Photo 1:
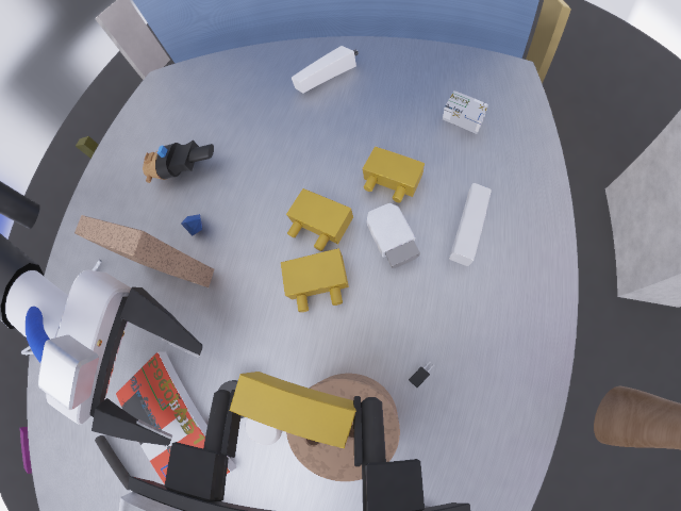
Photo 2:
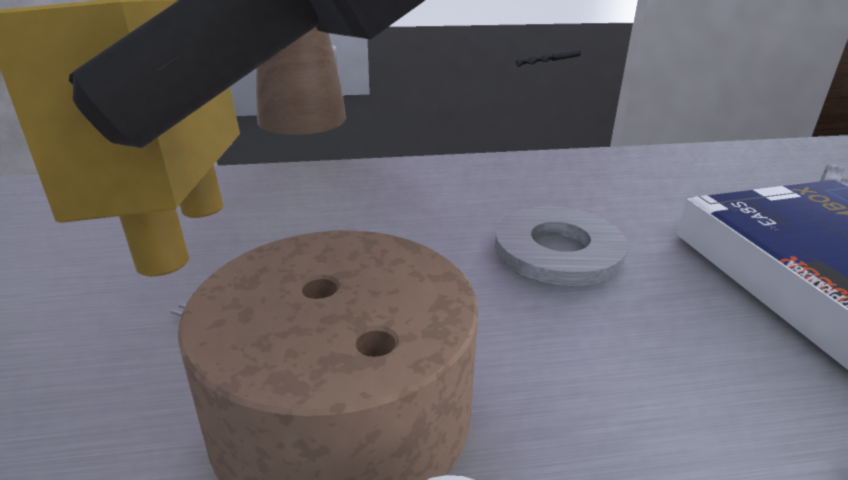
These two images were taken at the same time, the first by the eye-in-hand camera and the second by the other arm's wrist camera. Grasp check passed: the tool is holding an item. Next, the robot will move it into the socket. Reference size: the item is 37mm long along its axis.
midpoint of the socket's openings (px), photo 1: (332, 435)
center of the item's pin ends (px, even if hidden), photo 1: (303, 398)
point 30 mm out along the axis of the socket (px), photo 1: (321, 453)
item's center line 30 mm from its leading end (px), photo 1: (293, 409)
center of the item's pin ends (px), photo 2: (186, 236)
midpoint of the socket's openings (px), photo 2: (345, 311)
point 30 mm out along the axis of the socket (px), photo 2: (336, 192)
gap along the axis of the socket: 30.5 mm
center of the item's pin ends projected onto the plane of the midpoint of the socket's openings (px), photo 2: (216, 368)
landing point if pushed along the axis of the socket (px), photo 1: (317, 389)
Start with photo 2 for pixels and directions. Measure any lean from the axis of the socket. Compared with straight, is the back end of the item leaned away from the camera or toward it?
Away from the camera
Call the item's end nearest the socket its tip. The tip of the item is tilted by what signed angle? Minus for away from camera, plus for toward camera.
+9°
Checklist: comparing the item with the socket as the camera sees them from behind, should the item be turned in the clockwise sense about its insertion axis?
No
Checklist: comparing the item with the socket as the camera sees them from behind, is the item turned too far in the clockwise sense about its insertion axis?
Yes
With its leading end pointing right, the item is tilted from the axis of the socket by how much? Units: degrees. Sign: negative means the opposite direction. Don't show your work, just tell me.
3
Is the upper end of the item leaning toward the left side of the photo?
Yes
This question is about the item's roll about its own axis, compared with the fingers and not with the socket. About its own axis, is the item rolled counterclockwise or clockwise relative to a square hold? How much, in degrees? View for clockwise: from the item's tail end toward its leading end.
clockwise, 16 degrees
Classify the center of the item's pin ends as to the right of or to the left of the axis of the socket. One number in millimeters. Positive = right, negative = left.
-27.8
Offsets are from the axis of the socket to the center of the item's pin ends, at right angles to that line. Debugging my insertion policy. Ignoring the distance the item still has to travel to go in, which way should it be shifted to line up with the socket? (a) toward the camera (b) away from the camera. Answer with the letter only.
b
